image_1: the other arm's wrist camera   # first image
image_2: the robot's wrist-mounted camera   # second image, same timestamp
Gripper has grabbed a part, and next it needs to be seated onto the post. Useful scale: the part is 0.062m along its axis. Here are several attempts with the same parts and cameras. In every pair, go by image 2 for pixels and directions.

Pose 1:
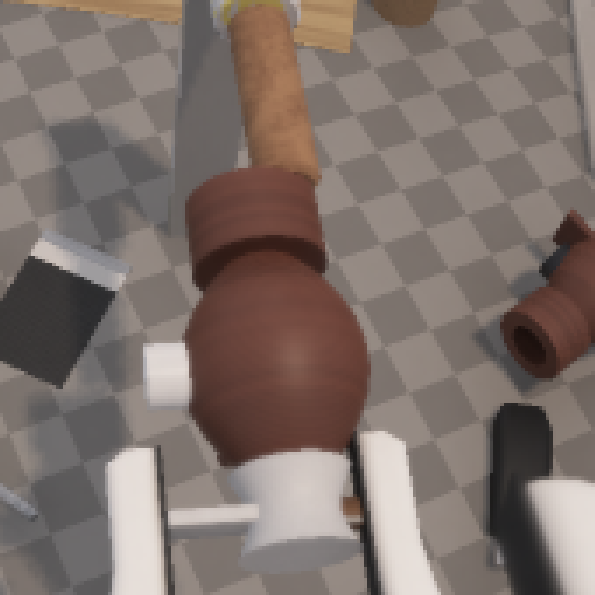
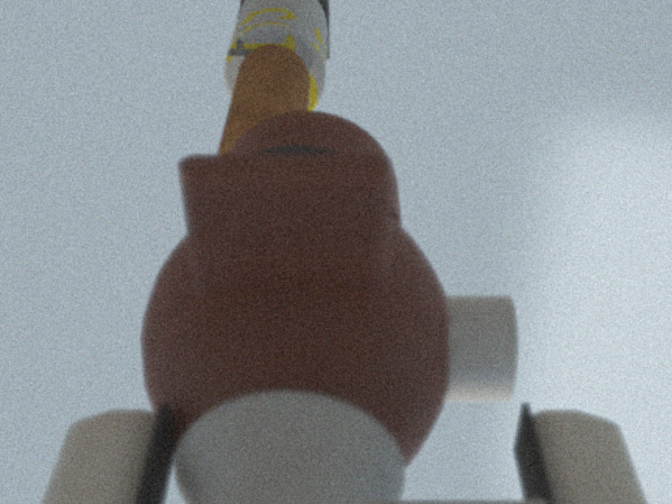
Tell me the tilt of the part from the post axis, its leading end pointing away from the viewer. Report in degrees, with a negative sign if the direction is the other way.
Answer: 0
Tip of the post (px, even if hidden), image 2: [255, 189]

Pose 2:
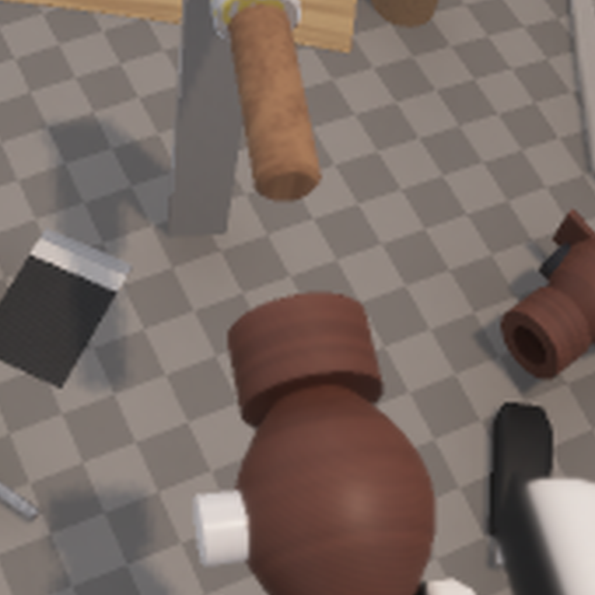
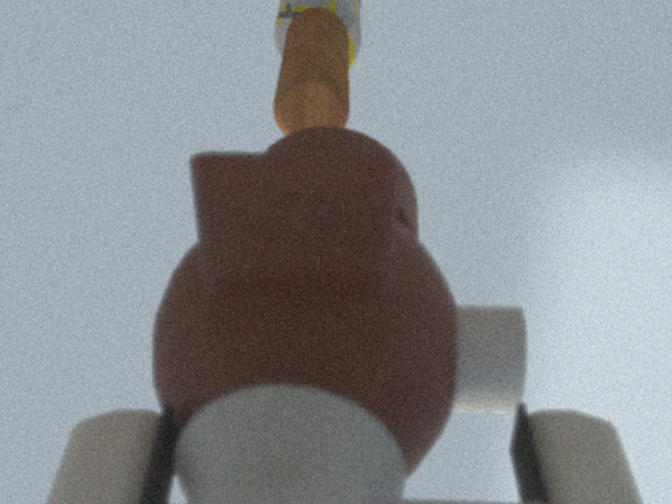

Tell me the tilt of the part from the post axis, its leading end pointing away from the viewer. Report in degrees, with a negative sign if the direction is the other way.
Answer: 0
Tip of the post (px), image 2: [311, 112]

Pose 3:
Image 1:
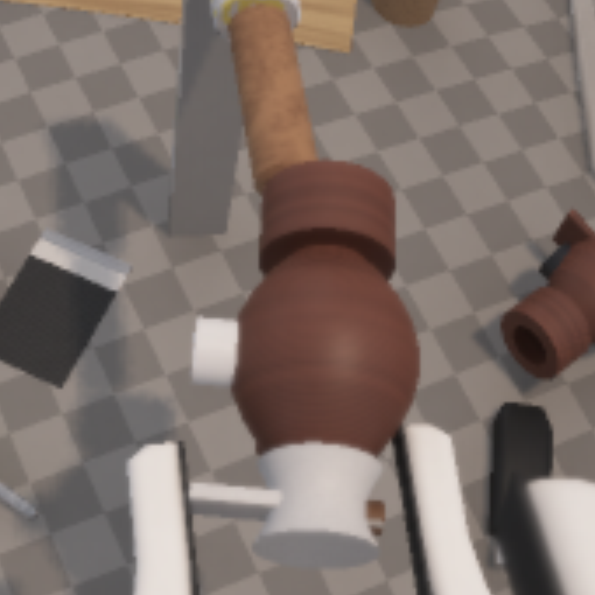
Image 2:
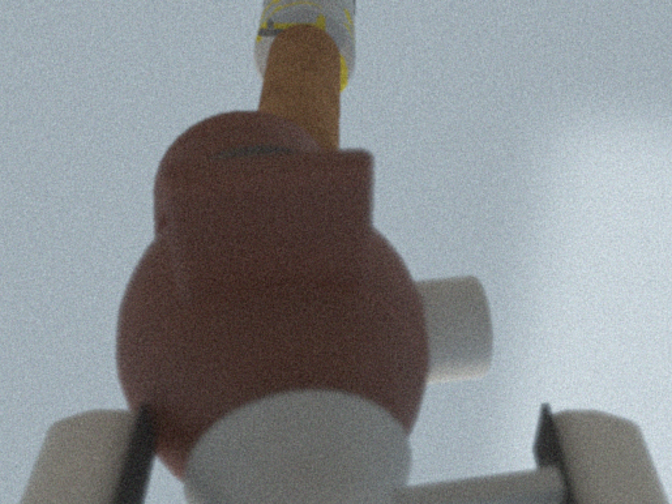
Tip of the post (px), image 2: [293, 166]

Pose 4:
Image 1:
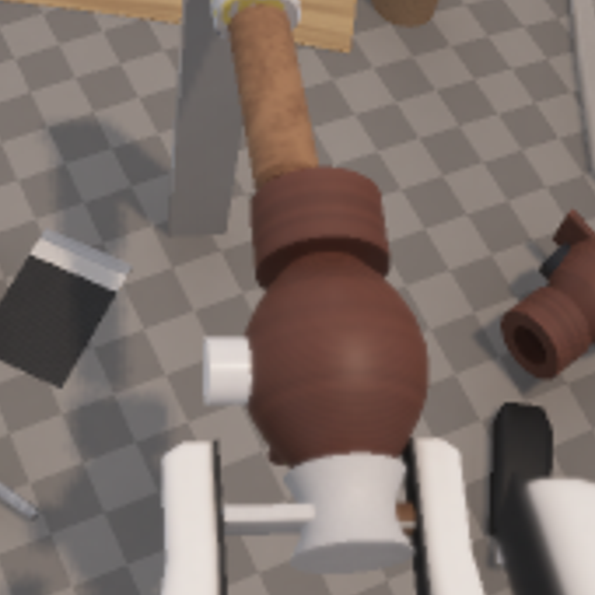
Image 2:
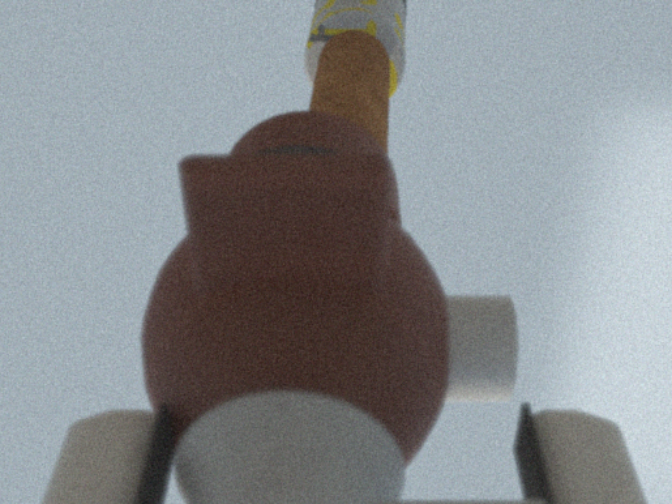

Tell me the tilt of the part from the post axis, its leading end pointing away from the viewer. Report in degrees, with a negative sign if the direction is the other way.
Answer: 1
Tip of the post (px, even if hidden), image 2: [341, 176]
